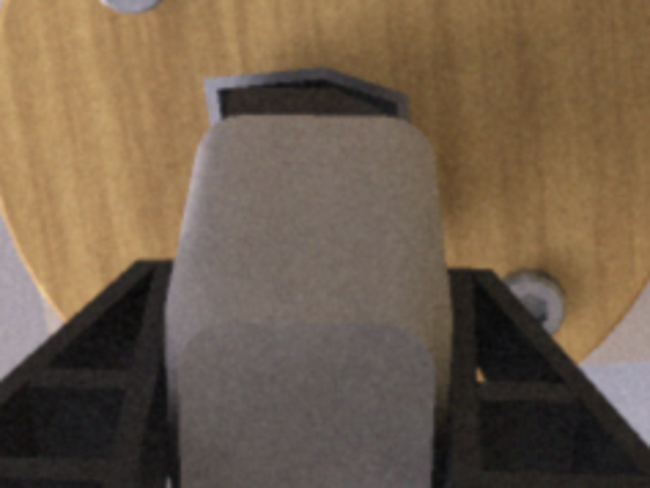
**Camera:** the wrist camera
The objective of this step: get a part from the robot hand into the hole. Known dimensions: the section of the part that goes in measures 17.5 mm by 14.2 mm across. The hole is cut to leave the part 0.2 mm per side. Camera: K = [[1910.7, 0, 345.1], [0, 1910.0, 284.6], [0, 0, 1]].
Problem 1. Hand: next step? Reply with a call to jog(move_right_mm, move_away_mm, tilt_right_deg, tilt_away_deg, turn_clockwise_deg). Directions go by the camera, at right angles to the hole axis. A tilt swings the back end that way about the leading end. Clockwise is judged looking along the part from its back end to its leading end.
jog(0.0, 0.0, -2, 0, -7)

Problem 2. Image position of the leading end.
[316, 187]

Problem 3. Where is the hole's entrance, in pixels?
[317, 181]

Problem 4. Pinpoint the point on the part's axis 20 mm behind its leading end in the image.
[312, 289]

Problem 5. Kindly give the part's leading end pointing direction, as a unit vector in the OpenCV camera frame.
[0.00, -0.42, 0.91]

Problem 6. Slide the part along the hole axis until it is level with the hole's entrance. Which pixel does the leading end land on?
[317, 181]
